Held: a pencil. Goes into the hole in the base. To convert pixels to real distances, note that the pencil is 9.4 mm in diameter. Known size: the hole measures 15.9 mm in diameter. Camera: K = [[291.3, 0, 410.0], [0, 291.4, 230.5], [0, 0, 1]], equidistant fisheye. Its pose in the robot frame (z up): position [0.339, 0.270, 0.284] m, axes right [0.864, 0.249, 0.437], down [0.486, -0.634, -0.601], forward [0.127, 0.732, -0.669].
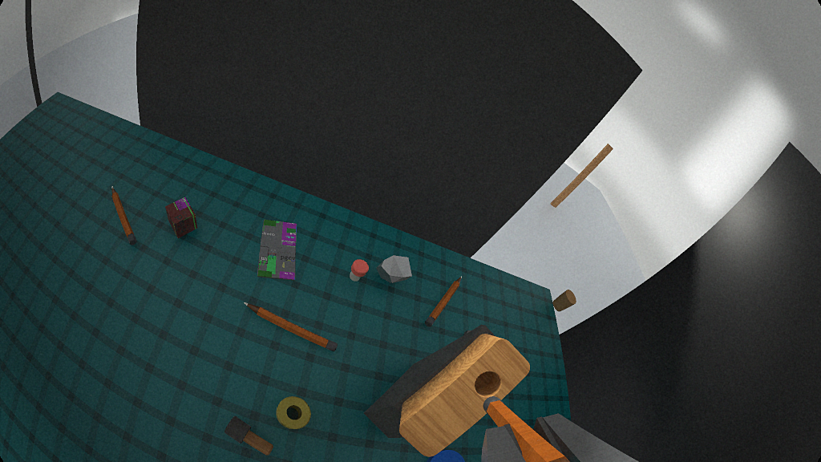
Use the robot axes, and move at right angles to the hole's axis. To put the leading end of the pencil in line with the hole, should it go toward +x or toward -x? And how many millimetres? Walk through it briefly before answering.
Move to the right ≈ 4.2 mm, along [0.86, 0.24, 0.45]
Move toward the bottom of the picture ≈ -4.3 mm, along [0.43, -0.81, -0.40]
x: 4.2 × 0.86 + -4.3 × 0.43 = 1.8 mm
Answer: +x, 1.8 mm
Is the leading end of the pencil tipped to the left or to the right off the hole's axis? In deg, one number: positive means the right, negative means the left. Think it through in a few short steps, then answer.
Leading end at (491, 404)
50 mm back along its center line: (519, 433)
If it were straight, that would be at (526, 443)
The difference has a component of 8.3 px to the left
At about 2.68 px/mm, that's 8.3 / 2.68 = 3.1 mm
Its tail end leans asin(3.1 / 50) = 4° that way, so its leading end points to the right
Answer: 4
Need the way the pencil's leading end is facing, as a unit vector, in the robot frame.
[0.35, 0.48, -0.80]
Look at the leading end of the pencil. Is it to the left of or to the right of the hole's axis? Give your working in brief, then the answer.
Leading end at (491, 404), hole at (487, 384)
Gap along the axis ≈ 25.8 mm
Pushed straight in, it lands at (480, 391)
Its miss has a component of 6.9 px to the left
Scale that way ≈ 1.64 px/mm
Offset = 6.9 / 1.64 = 4.2 mm
Answer: Left
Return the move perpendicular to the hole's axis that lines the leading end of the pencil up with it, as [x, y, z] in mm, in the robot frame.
[1.8, 4.5, 3.6]
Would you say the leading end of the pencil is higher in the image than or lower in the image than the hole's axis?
Lower
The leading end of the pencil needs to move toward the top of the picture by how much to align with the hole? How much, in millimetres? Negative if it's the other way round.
4.3
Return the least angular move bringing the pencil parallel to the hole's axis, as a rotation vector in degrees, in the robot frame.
[3, 4, 4]
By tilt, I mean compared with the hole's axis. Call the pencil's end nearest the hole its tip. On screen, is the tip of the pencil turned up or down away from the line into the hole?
down
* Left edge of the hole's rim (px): (474, 385)
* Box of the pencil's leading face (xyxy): [484, 397, 499, 411]
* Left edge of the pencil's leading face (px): (484, 405)
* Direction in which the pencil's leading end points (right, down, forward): [0.07, 0.35, 0.93]
